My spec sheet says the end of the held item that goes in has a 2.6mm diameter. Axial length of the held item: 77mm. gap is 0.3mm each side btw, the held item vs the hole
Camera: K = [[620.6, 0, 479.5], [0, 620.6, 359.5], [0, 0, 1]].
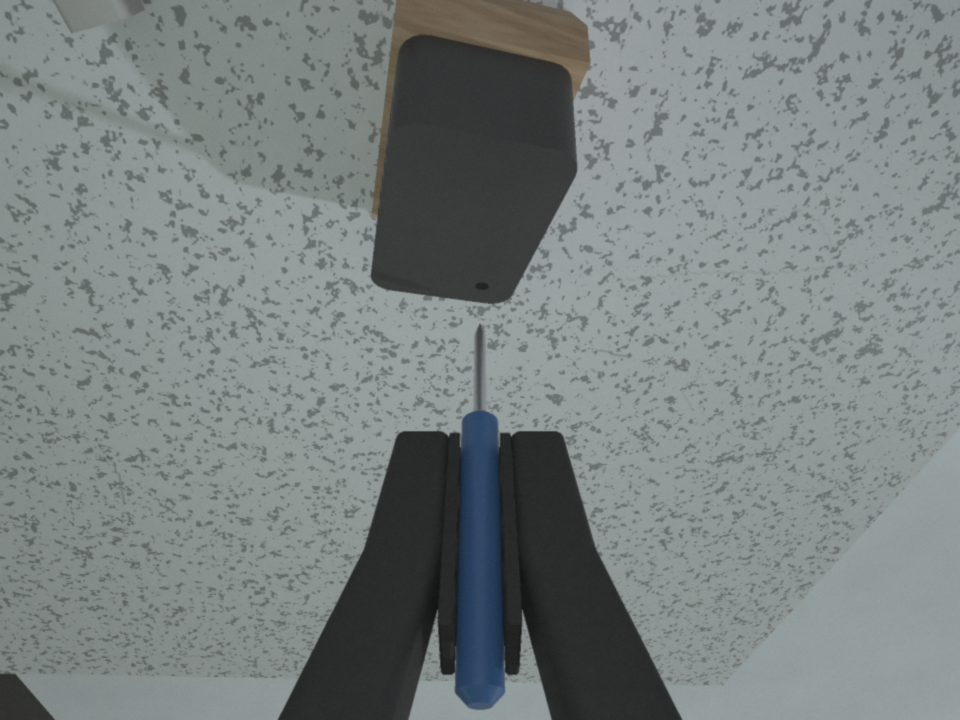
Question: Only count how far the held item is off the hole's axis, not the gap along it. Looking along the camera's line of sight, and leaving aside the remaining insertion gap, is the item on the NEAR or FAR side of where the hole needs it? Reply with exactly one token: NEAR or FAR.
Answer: FAR
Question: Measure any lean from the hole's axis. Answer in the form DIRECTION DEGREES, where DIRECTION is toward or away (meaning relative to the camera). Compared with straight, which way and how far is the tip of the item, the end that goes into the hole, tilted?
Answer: away 18
